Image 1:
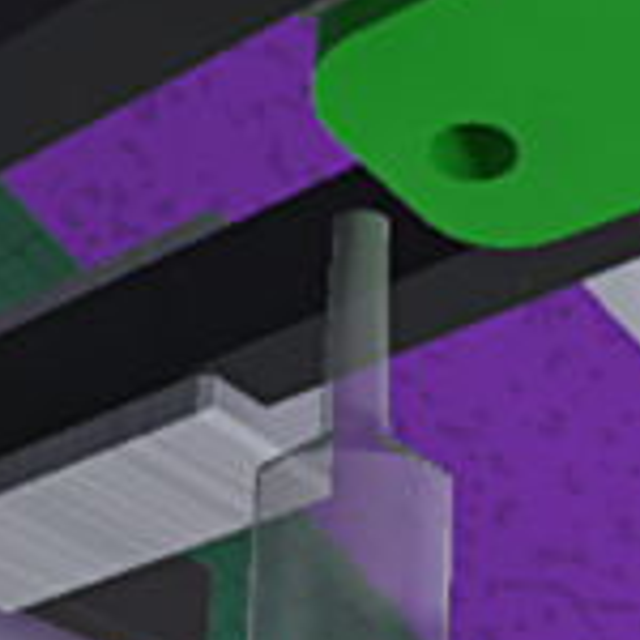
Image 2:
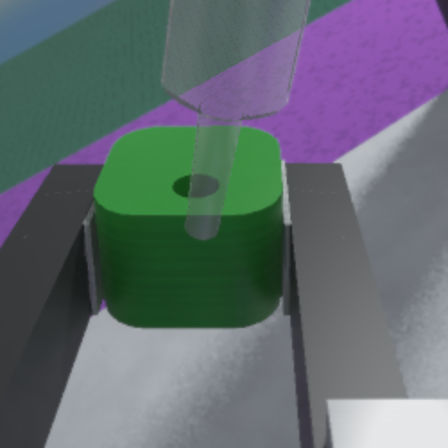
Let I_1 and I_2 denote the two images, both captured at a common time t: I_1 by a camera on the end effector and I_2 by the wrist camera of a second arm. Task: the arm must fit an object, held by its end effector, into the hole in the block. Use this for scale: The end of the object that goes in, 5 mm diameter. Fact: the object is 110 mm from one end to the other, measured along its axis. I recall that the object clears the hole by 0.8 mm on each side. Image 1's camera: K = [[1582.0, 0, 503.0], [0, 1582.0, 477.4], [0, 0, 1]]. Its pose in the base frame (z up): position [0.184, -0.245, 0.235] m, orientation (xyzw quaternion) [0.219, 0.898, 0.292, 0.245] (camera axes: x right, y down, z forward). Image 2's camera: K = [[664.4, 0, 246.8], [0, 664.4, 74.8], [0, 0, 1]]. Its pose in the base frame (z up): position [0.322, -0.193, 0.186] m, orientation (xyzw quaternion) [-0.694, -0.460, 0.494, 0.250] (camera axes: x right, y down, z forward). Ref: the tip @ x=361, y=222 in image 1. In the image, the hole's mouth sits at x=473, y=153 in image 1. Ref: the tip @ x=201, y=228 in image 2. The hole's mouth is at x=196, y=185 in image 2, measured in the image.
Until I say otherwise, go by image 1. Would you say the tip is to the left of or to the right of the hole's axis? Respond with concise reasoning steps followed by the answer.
Tip at x=361, y=222, hole at x=473, y=153
Gap along the axis ≈ 0.6 mm
Pushed straight in, it lands at x=361, y=216
Its miss has a component of 109.0 px to the left
Scale that way ≈ 13.76 px/mm
Offset = 109.0 / 13.76 = 7.9 mm
Final answer: Left

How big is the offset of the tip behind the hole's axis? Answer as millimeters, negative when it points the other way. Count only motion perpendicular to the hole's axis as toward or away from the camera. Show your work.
Image 1: tip at x=361, y=222, hole at x=473, y=153
Image 2: tip at x=201, y=228, hole at x=196, y=185
Let g be the gap along the axis, d the offset away from image 1's camera, and s the offset to the right in image 1
s ≈ -7.9 mm
In image 1 it looks 5.2 mm out along the axis: 0.77 g + 0.63 d + 0.03 s = 5.2
In image 2 it looks -5.2 mm out along the axis: 0.86 g - 0.34 d + 0.37 s = -5.2
Solving: g = 0.5 mm, d = 8.0 mm
Final answer: 8.0

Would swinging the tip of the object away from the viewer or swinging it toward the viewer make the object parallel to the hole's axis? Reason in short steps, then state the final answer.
Tip at x=361, y=222
20 mm back along its center line: x=353, y=479
If it were straight, that would be at x=348, y=457
The difference has a component of 27.0 px away from the viewer
At about 6.71 px/mm, that's 27.0 / 6.71 = 4.0 mm
Its tail end leans asin(4.0 / 20) = 12° that way, so its tip points toward the viewer
Final answer: Away
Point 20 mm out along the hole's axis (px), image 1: x=469, y=396
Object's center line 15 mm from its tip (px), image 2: x=219, y=124
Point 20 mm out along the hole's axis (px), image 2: x=190, y=47
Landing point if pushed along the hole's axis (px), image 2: x=201, y=232

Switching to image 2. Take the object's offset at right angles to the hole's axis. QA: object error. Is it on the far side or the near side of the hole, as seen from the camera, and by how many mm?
Near side, 11.2 mm

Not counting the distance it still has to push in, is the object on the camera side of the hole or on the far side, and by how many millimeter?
On the camera side, 11.2 mm.
